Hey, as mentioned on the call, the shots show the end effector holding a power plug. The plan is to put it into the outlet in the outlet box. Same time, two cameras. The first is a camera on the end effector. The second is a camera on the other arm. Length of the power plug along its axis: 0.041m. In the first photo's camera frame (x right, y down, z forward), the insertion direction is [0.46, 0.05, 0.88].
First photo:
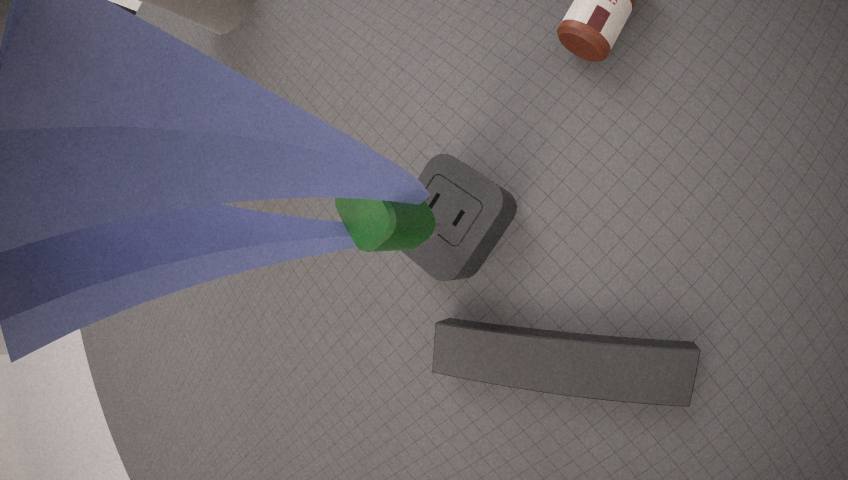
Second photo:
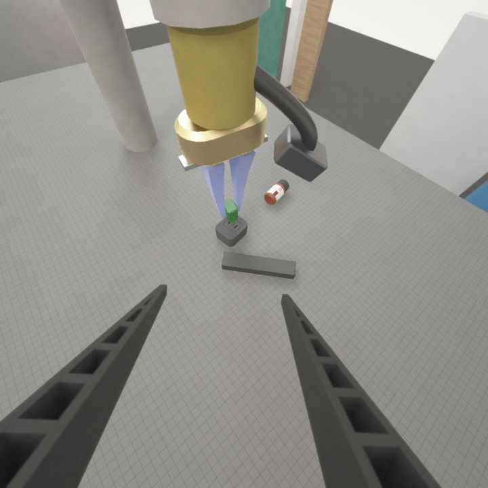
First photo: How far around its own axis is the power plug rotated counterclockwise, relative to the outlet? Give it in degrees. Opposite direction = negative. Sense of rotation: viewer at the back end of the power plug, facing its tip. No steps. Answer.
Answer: -21
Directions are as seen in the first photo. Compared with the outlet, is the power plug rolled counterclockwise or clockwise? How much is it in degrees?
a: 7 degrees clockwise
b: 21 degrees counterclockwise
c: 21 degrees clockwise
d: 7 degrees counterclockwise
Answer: c
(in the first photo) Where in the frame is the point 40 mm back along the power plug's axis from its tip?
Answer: (362, 209)
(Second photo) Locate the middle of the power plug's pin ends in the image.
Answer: (231, 222)
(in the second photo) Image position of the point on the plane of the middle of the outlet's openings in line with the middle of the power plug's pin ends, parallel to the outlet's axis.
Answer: (231, 226)
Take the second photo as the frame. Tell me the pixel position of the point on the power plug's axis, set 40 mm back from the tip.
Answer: (229, 205)
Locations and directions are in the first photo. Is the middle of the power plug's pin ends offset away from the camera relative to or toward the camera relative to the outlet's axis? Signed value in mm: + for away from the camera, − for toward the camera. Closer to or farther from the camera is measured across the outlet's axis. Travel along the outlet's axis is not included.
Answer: 1
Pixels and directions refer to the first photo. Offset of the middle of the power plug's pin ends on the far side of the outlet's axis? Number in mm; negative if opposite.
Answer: 1
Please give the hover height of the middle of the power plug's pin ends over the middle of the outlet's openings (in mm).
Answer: 9 mm
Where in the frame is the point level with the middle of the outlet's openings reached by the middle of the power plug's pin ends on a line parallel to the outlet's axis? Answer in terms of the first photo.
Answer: (442, 218)
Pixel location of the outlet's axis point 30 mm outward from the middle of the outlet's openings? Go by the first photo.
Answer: (407, 198)
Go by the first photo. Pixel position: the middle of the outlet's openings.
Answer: (446, 209)
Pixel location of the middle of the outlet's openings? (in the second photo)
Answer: (232, 224)
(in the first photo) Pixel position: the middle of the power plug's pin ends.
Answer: (431, 216)
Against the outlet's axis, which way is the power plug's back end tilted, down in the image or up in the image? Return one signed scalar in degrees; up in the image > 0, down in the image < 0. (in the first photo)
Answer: -3
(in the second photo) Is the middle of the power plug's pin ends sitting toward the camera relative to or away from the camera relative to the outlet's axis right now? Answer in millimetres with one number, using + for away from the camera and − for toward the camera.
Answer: -3
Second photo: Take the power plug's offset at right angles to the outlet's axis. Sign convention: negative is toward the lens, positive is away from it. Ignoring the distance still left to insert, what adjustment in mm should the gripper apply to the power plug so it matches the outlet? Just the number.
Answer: 3
